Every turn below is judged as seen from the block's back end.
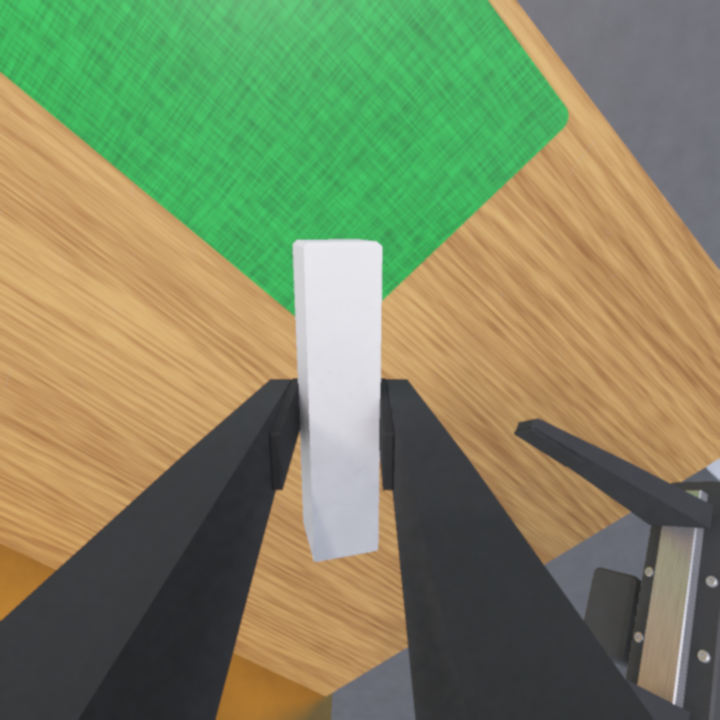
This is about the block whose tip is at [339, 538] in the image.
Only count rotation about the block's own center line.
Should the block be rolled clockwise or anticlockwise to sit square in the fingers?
clockwise
